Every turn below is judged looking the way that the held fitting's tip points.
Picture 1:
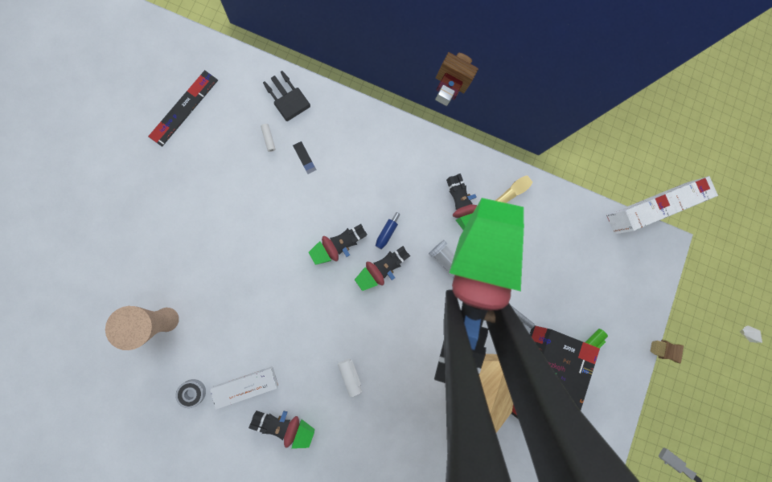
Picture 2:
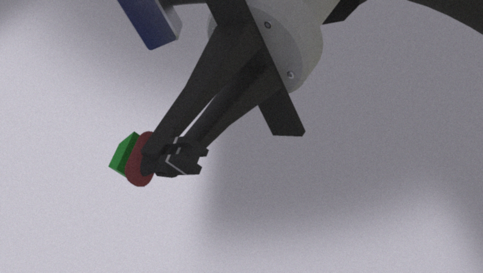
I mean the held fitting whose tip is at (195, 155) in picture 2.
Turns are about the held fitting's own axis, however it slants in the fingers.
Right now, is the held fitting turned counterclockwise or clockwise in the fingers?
Clockwise
